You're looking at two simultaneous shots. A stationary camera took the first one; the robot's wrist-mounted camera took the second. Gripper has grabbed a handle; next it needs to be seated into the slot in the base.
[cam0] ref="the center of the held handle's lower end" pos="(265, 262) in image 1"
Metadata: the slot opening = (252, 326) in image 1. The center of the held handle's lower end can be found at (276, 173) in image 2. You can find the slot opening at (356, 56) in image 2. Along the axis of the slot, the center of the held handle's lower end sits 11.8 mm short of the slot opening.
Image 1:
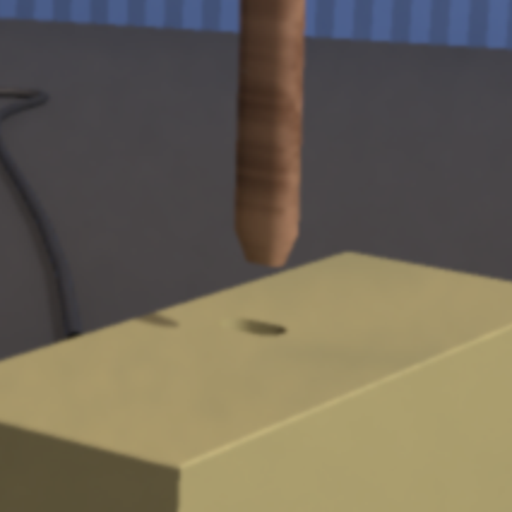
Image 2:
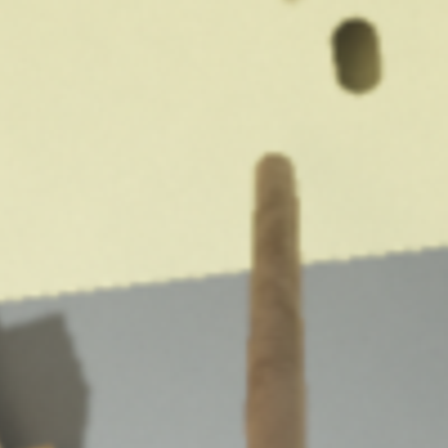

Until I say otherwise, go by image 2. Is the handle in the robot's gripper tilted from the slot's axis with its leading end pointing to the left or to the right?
right
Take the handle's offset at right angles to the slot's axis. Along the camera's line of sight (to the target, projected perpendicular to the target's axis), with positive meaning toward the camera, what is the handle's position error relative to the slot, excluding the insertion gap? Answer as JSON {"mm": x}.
{"mm": -7.7}
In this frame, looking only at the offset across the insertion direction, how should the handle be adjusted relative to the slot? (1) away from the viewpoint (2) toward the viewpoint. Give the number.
2
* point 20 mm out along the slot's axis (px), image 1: (259, 176)
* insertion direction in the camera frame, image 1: [-0.05, 0.98, 0.18]
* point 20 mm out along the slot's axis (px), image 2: (373, 118)
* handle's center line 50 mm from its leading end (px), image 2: (276, 420)
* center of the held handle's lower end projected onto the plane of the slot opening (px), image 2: (272, 133)
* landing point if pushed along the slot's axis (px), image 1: (260, 355)
